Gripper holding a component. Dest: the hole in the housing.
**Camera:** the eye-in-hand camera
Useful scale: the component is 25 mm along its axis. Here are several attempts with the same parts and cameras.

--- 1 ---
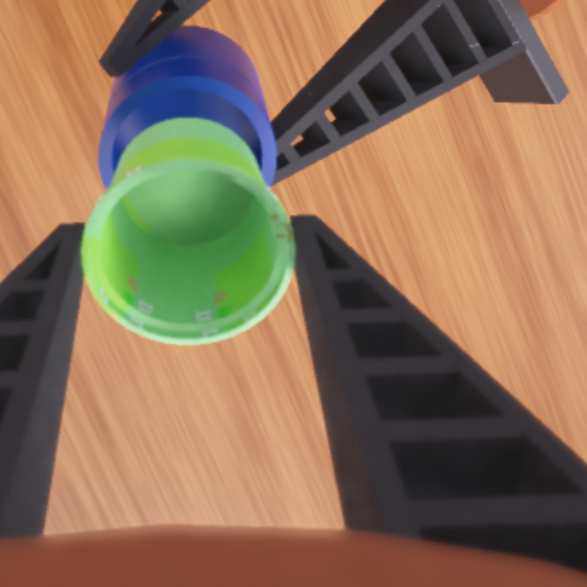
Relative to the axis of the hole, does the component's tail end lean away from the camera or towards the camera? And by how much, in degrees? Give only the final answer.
0.0°
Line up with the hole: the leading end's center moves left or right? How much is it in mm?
0.0 mm
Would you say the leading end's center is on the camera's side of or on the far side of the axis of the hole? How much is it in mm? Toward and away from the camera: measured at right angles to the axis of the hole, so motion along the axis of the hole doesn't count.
0.0 mm
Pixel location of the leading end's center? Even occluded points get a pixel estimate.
[187, 184]
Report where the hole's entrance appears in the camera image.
[187, 160]

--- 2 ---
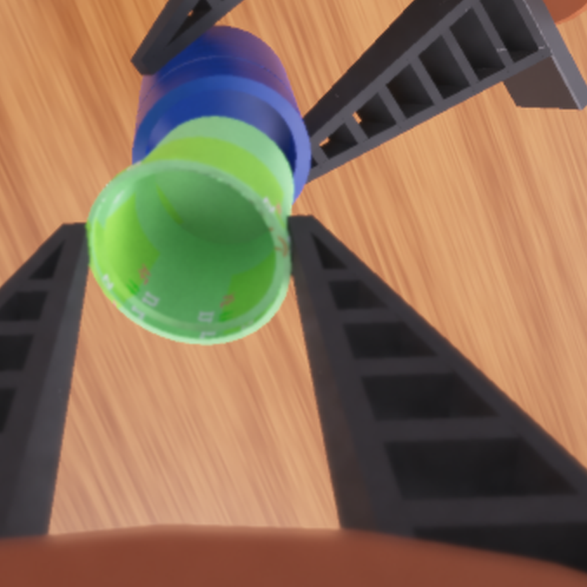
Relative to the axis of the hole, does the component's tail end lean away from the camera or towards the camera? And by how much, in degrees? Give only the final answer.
0.1° towards
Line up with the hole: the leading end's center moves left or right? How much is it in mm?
0.4 mm right
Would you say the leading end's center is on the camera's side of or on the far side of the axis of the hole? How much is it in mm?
0.4 mm to the camera's side
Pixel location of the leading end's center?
[221, 183]
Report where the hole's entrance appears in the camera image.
[221, 160]

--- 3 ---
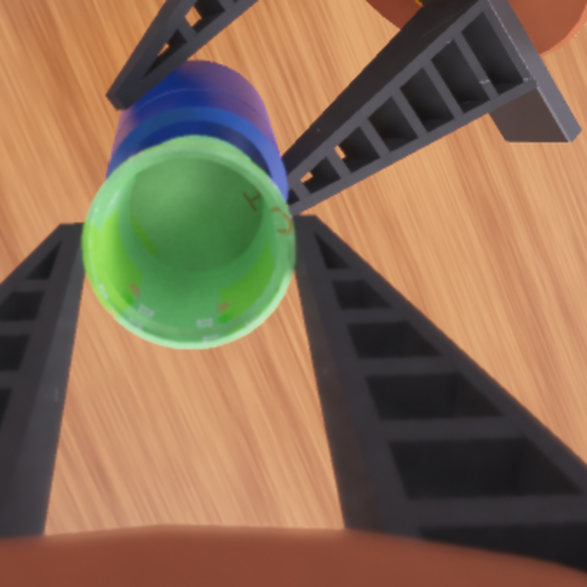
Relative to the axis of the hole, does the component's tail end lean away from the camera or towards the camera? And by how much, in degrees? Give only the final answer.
9.3° towards
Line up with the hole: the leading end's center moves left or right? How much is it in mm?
0.0 mm
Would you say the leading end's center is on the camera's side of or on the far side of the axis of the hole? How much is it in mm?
0.4 mm to the far side
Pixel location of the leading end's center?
[196, 206]
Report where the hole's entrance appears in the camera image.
[195, 193]

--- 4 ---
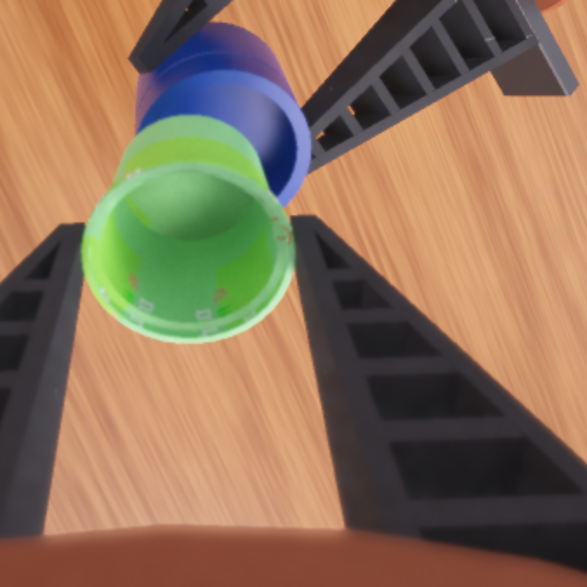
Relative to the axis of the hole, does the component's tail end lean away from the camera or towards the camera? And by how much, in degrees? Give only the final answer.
2.1° away
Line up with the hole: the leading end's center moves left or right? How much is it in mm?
6.8 mm right
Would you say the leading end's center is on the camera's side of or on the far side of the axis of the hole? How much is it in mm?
1.0 mm to the camera's side
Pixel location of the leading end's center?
[189, 180]
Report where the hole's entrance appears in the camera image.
[222, 154]

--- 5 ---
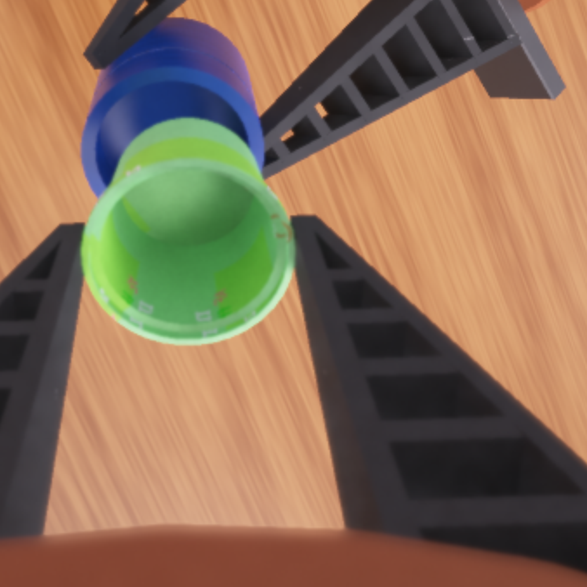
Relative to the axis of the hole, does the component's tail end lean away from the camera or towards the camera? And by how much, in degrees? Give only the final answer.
0.3° towards
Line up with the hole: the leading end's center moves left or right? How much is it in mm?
2.8 mm left
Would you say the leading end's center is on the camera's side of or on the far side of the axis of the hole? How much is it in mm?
3.0 mm to the far side
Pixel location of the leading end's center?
[187, 185]
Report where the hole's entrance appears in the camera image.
[172, 154]

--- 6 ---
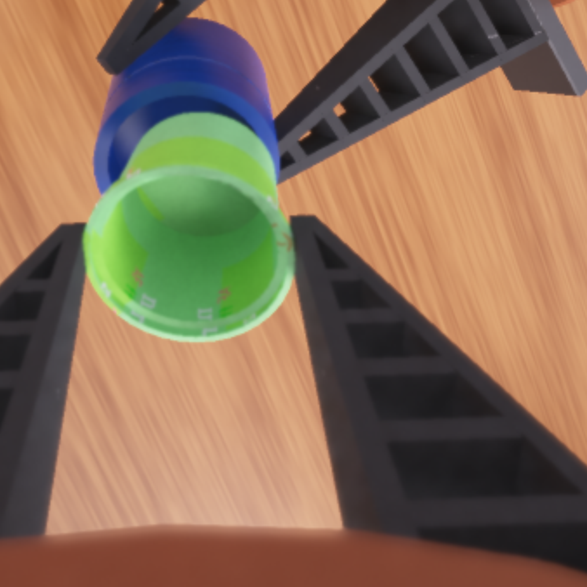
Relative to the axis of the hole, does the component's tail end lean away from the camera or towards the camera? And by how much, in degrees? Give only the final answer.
0.6° away
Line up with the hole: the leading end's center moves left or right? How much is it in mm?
2.9 mm left
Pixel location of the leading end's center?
[202, 177]
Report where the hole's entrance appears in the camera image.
[186, 167]
